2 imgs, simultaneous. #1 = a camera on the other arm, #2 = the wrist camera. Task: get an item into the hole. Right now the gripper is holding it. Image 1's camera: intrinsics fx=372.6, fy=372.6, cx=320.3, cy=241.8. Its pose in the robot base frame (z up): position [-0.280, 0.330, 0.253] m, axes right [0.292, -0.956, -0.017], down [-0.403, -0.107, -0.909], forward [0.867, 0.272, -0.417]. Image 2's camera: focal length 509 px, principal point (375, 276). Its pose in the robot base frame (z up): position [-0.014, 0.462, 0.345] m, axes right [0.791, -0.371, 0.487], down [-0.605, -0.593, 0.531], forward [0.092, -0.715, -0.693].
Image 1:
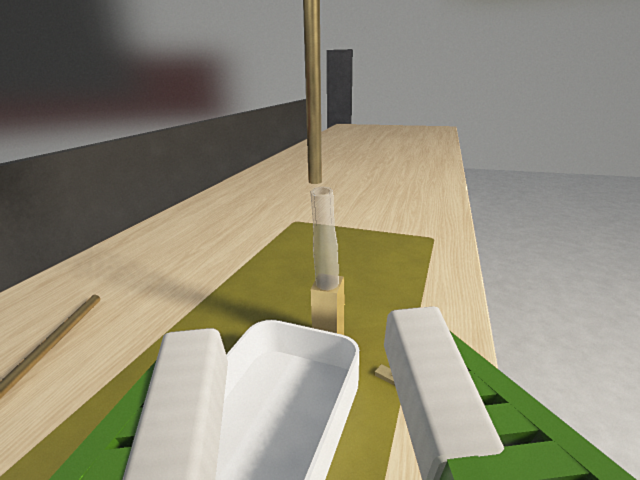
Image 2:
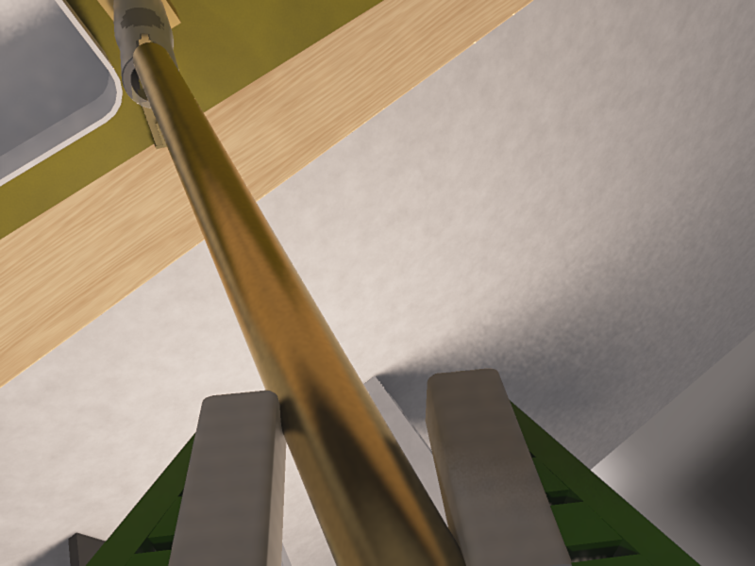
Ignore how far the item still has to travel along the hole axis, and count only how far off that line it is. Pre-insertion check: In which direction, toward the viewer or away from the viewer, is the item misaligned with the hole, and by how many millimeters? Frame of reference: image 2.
Toward the viewer, 7.8 mm

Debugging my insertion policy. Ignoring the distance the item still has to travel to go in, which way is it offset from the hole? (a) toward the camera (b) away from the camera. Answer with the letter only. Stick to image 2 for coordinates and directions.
a

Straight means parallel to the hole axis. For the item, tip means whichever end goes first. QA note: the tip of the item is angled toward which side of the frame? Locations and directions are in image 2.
Left

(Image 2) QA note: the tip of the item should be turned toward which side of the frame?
Right

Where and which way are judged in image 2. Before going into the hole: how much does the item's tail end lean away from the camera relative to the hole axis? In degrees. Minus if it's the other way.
-1

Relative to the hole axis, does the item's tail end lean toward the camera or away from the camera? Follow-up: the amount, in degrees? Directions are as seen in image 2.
toward, 1 degree

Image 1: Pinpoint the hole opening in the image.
(321, 191)

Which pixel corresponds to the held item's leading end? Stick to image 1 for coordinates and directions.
(315, 181)

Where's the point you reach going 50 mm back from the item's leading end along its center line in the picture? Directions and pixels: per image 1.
(313, 114)

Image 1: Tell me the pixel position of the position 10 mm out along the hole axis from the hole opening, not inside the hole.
(320, 178)

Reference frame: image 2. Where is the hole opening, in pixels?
(152, 82)

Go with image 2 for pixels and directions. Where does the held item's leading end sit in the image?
(152, 61)

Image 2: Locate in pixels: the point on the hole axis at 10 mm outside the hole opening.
(154, 93)

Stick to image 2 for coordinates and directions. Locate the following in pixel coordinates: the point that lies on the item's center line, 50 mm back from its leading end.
(184, 125)

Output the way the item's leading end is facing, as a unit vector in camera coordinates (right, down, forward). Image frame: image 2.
[-0.44, -0.58, 0.68]

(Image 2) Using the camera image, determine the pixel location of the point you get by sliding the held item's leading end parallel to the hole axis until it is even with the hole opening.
(151, 55)

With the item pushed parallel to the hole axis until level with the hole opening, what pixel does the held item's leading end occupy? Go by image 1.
(315, 187)

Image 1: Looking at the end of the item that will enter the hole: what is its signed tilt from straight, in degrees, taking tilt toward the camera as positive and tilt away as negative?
4°

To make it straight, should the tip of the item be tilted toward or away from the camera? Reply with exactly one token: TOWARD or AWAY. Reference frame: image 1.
AWAY
